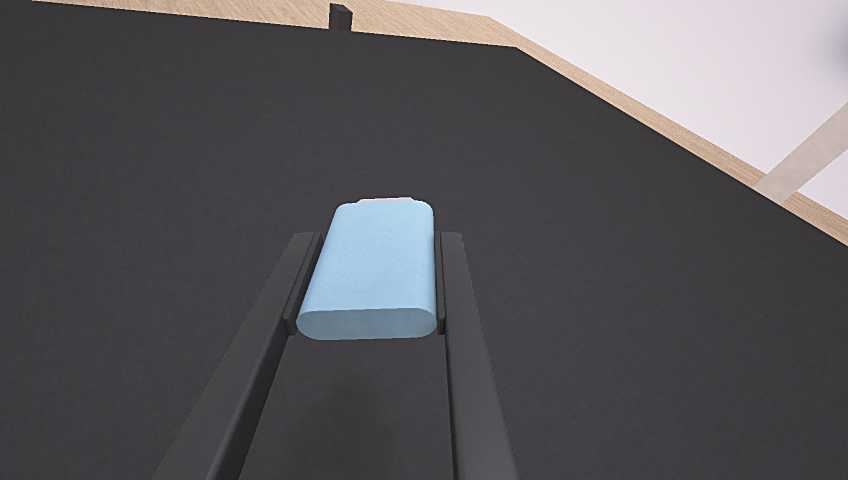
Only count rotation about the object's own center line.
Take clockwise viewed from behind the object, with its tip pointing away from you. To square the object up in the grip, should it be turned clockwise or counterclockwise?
clockwise
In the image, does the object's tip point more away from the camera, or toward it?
away
